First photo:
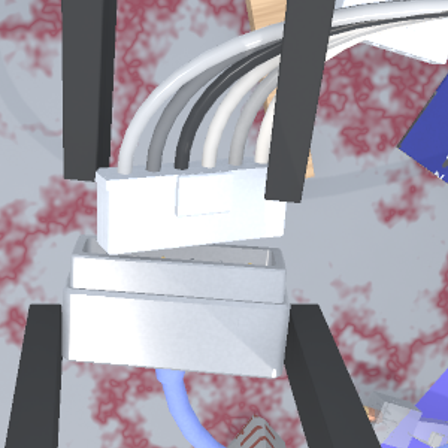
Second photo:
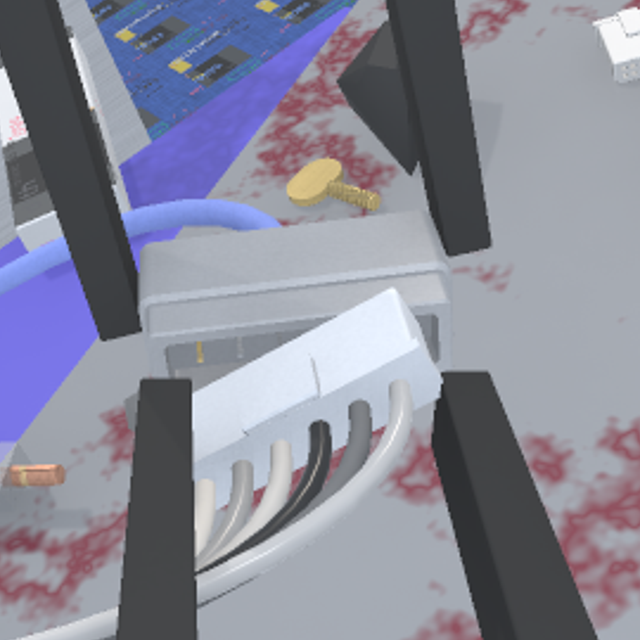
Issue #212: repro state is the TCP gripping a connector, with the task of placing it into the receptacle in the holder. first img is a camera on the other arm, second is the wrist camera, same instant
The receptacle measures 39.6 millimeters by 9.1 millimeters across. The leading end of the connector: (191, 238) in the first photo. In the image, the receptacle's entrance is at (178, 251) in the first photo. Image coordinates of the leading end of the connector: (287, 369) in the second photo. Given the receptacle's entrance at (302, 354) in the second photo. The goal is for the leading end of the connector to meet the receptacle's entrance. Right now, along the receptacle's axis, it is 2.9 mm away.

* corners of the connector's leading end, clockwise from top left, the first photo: (95, 241), (264, 223), (284, 236), (108, 255)
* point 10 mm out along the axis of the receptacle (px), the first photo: (181, 205)
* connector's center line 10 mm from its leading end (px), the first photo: (193, 192)
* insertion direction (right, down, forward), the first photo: [-0.03, 0.94, 0.34]
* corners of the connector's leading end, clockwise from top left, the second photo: (157, 410), (393, 285), (421, 326), (188, 447)
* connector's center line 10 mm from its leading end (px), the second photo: (295, 413)
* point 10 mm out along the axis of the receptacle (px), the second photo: (309, 397)
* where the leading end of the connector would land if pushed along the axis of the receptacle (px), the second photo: (285, 357)
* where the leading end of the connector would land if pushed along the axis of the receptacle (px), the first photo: (190, 252)
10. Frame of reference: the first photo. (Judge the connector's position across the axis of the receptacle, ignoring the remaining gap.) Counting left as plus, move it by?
2.5 mm
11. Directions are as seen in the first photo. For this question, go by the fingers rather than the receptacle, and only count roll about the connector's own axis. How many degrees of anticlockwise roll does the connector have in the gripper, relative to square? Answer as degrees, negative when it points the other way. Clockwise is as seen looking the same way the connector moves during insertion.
31
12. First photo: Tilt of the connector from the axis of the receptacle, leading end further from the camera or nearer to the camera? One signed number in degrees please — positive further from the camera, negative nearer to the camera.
0
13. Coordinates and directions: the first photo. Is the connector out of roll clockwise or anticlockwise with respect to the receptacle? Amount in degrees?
25° anticlockwise
